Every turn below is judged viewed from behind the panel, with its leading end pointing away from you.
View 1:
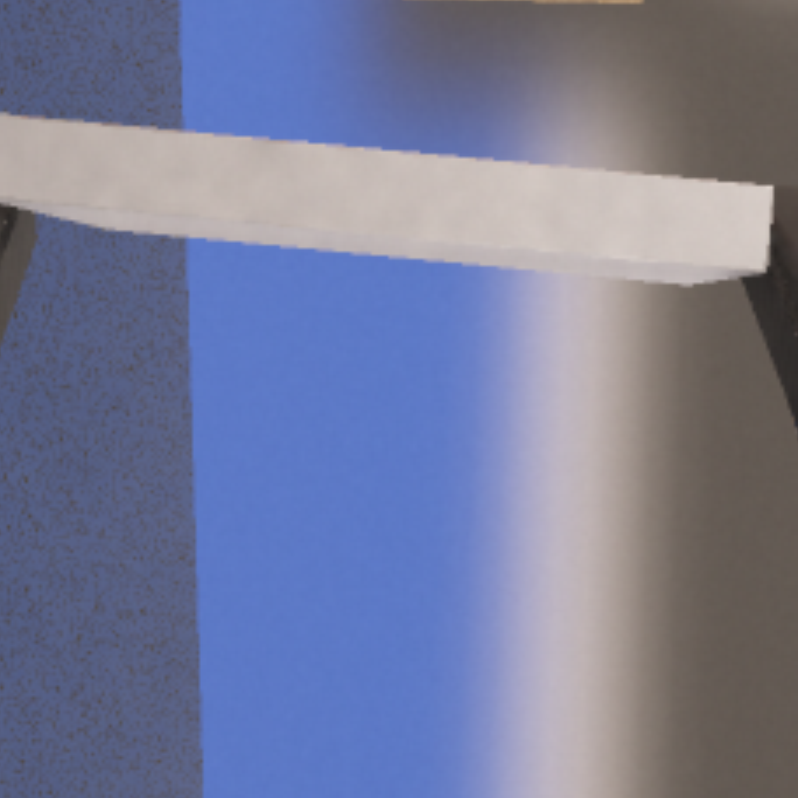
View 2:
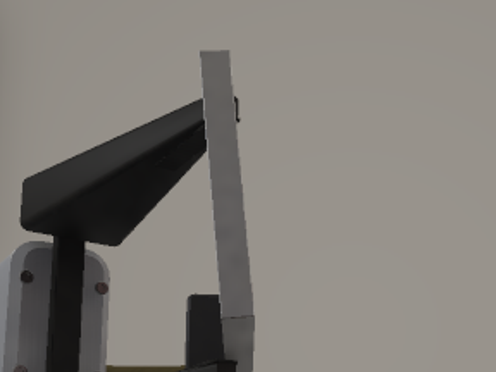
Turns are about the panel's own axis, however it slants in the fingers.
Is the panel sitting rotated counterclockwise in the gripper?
no
